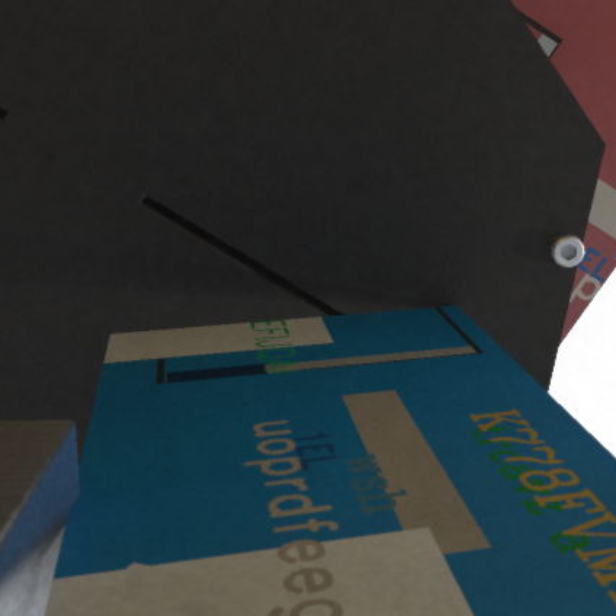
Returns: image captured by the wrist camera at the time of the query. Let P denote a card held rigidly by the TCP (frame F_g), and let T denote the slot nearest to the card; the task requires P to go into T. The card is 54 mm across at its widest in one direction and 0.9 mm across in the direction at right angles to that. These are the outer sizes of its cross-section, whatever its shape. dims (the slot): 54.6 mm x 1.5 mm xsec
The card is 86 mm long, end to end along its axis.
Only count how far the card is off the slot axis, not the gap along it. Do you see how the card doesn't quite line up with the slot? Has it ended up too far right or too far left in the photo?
It's ended up too far right.
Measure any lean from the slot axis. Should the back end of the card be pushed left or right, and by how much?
Left, 10°
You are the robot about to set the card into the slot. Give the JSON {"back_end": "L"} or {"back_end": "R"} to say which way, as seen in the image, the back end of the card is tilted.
{"back_end": "R"}
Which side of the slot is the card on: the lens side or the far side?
the far side
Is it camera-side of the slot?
No.
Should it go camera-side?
Yes.
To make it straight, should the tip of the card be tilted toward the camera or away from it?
The tip should be tilted 9° toward the camera.
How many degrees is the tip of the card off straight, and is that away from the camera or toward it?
9°, away from the camera
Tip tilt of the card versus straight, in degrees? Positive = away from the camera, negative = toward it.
+9°
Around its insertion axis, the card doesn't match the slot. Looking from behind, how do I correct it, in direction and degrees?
Clockwise by 33°
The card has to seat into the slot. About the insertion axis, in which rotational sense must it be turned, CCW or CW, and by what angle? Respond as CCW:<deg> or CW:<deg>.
CW:33
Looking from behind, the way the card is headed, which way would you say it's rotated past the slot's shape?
Counterclockwise.
